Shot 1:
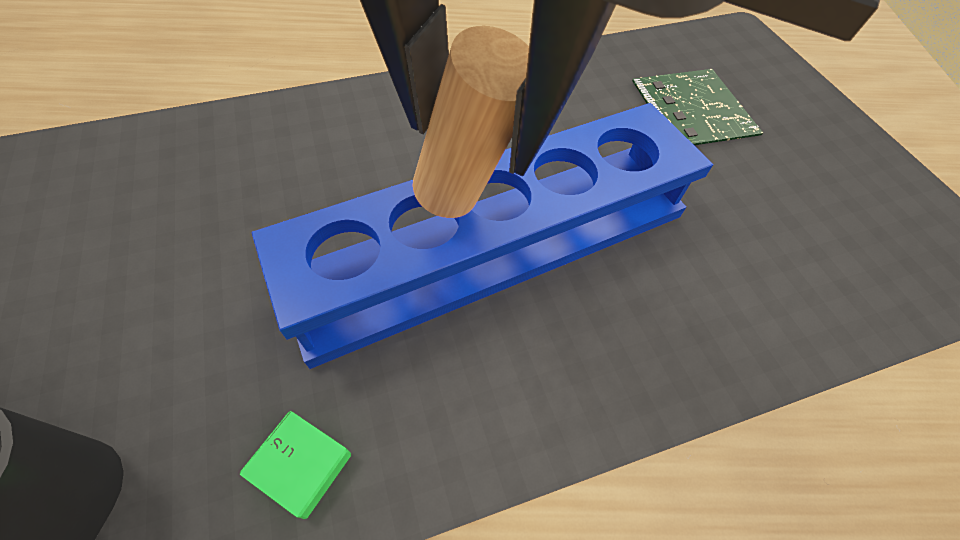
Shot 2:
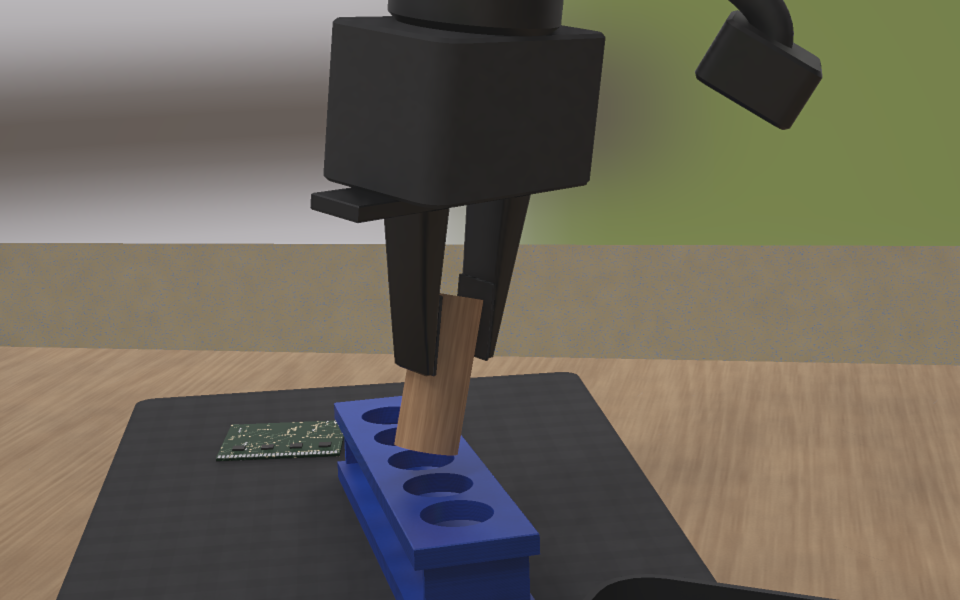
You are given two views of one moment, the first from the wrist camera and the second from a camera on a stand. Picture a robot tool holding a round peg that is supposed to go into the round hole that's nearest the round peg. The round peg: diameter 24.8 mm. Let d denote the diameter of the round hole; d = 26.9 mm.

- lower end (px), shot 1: [445, 188]
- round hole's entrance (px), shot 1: [424, 220]
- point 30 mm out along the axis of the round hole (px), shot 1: [418, 163]
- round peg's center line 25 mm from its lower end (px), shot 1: [463, 146]
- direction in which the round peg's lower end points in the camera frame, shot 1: [-0.28, 0.37, 0.88]
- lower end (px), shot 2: [426, 449]
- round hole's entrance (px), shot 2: [438, 484]
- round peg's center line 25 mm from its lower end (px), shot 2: [436, 385]
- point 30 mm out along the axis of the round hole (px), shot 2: [434, 409]
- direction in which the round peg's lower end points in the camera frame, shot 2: [-0.16, 0.99, 0.00]
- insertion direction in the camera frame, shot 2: [0.04, 0.98, 0.22]
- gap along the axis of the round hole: 11 mm
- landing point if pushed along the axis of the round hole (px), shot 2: [427, 476]
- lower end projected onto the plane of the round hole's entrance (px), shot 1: [446, 208]

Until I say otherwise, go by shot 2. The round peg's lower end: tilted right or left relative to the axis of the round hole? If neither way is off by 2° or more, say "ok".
left

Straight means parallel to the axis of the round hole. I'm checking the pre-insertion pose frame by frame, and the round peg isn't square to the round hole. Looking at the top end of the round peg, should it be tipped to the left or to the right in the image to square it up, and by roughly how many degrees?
To the left, about 12.0°

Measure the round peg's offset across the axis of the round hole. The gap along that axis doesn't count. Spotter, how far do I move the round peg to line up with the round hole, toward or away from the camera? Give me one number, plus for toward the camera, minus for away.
+10 mm

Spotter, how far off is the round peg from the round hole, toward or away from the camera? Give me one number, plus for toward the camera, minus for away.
-10 mm

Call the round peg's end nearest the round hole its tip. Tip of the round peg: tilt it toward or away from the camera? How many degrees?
Away, 12.1°

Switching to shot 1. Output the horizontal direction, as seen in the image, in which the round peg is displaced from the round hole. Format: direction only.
right

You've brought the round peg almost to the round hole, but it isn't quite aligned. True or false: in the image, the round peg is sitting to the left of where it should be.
False
